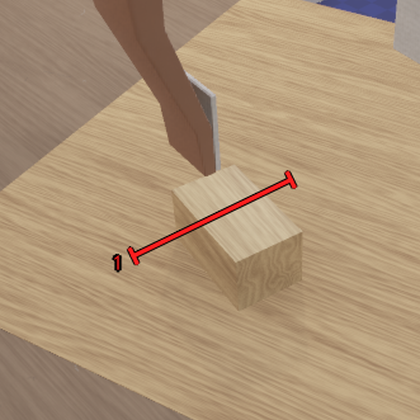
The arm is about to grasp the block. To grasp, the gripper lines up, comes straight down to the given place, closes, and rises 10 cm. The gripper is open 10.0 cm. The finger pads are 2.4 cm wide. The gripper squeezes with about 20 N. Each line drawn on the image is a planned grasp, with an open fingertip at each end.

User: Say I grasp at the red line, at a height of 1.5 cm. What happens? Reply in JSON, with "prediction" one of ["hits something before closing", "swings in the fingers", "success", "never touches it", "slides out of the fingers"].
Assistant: {"prediction": "success"}
